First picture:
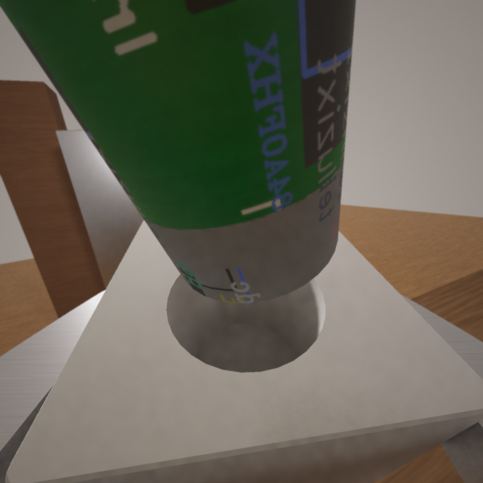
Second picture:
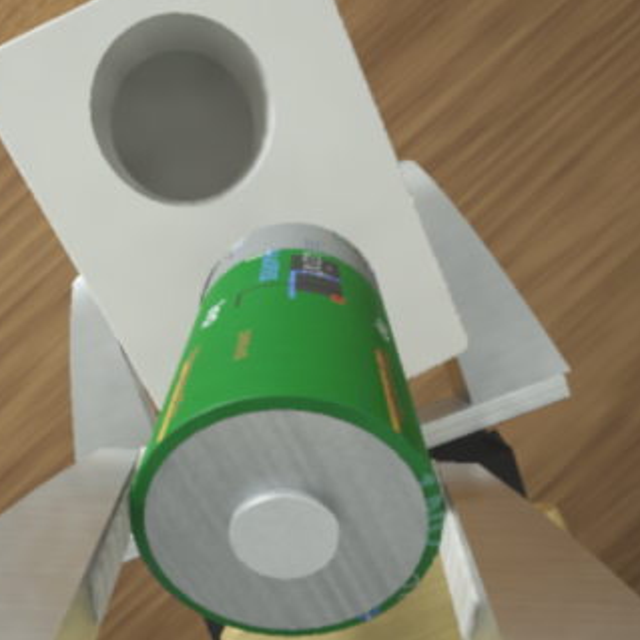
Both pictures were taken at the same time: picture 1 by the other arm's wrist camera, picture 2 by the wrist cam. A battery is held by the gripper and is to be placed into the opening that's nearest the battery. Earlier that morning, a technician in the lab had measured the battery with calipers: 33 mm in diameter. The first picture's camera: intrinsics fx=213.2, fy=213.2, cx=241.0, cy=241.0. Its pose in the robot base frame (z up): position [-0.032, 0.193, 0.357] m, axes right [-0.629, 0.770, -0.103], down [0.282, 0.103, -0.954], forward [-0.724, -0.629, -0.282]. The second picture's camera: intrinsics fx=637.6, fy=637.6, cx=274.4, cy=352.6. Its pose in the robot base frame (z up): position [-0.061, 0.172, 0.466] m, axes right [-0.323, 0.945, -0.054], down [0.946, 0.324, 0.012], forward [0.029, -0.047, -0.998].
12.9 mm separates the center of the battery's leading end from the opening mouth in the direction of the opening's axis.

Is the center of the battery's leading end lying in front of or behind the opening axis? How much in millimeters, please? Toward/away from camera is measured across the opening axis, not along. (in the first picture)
Behind, 4 mm

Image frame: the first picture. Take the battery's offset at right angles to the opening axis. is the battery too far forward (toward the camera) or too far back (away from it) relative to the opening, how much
too far back, 4 mm

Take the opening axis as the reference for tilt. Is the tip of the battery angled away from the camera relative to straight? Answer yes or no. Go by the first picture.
yes

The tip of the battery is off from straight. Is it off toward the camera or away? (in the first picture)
away

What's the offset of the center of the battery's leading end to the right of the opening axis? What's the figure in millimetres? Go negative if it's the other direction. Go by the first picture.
1

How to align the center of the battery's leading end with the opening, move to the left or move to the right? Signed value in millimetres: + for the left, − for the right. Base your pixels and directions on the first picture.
1
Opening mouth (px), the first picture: (245, 291)
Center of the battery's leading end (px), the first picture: (252, 235)
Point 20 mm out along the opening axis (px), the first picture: (246, 213)
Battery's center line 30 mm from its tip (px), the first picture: (202, 50)
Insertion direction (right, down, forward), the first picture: [0.00, 0.83, 0.56]
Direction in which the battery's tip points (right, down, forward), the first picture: [0.24, 0.73, 0.65]
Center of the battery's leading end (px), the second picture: (293, 307)
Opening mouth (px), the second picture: (282, 315)
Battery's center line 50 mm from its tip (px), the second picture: (287, 467)
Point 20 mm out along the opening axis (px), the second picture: (298, 337)
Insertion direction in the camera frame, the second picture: [-0.14, -0.26, 0.96]
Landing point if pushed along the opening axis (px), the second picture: (283, 295)
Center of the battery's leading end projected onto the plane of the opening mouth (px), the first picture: (251, 279)
